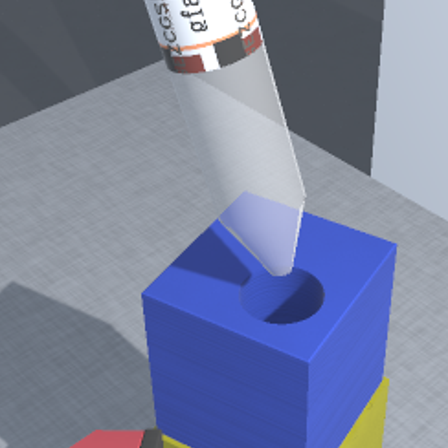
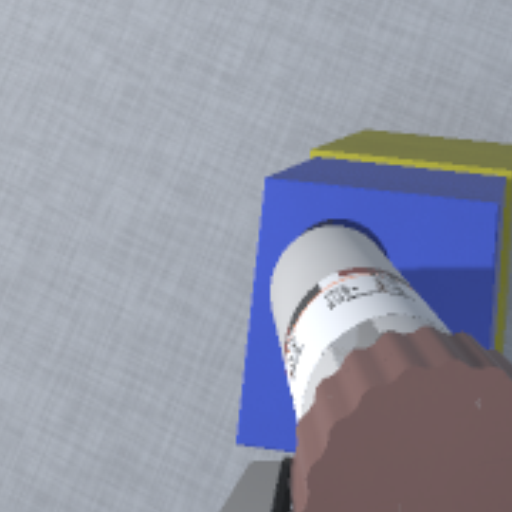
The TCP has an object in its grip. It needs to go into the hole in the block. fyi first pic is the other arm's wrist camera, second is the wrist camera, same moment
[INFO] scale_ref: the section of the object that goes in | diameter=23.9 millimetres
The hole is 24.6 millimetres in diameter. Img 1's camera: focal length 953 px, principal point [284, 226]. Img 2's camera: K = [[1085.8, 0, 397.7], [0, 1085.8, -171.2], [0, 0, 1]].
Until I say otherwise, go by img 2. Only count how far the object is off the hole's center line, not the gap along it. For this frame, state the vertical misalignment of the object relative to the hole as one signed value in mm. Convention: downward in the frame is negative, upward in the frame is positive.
+4 mm
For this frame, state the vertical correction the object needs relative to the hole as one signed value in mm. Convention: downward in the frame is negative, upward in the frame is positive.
-4 mm
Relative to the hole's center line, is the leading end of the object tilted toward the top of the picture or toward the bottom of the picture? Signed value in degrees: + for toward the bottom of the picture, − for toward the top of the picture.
-1
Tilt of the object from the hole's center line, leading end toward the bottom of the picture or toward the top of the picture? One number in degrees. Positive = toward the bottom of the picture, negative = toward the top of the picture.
-1
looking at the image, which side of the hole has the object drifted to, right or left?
left
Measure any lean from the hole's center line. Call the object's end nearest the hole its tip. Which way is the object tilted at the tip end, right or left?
Left
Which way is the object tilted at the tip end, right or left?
Left
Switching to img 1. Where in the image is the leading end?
[281, 270]
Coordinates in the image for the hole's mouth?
[281, 293]
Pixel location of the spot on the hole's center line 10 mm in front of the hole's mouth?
[281, 267]
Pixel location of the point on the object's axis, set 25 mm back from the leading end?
[257, 192]
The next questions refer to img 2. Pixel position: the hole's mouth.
[337, 275]
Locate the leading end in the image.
[320, 268]
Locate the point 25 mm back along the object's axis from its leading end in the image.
[333, 293]
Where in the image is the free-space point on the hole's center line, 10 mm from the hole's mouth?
[329, 284]
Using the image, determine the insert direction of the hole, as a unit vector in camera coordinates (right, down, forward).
[0.12, 0.21, 0.97]
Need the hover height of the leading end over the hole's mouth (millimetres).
13
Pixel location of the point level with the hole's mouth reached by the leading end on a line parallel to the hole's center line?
[331, 258]
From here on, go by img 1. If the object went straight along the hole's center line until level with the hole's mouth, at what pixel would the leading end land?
[281, 303]
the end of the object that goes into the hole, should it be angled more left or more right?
left
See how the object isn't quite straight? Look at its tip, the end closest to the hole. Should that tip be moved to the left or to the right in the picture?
Left
